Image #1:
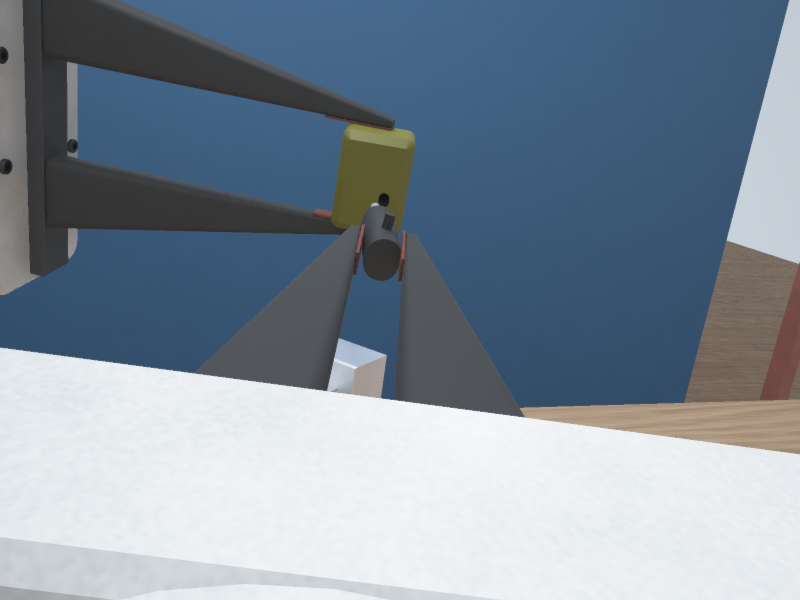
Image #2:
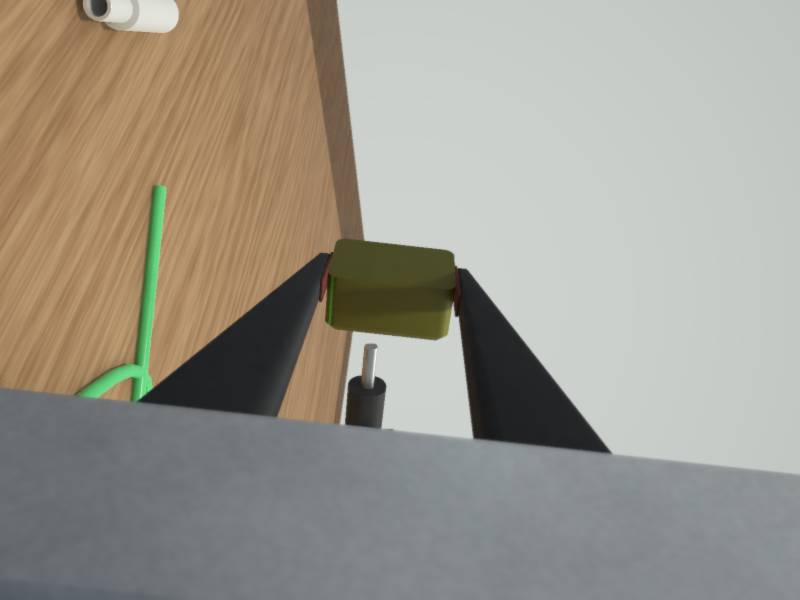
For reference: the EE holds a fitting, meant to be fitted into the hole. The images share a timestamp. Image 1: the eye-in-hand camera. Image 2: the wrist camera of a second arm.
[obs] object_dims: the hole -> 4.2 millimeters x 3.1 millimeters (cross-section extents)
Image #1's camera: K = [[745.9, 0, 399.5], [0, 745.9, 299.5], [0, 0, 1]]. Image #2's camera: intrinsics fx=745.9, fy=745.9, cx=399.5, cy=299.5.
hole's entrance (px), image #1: (383, 200)
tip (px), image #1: (374, 208)
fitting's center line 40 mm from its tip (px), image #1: (382, 258)
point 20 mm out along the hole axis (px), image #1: (380, 220)
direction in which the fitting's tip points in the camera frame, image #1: [-0.08, -0.41, 0.91]
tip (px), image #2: (371, 346)
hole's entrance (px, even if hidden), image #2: (374, 308)
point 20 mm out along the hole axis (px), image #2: (368, 370)
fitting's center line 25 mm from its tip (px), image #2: (364, 413)
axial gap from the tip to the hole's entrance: 11 mm
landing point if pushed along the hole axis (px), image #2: (374, 312)
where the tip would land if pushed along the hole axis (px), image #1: (376, 198)
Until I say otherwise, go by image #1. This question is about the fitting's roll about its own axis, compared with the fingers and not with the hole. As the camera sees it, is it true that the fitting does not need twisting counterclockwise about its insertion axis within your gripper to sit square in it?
No
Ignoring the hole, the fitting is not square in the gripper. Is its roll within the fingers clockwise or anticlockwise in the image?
Clockwise
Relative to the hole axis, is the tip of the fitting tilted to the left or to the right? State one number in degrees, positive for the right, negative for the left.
-5.7
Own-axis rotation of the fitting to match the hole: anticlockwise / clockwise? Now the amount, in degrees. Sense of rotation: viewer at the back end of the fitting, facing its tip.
anticlockwise, 7.0 deg
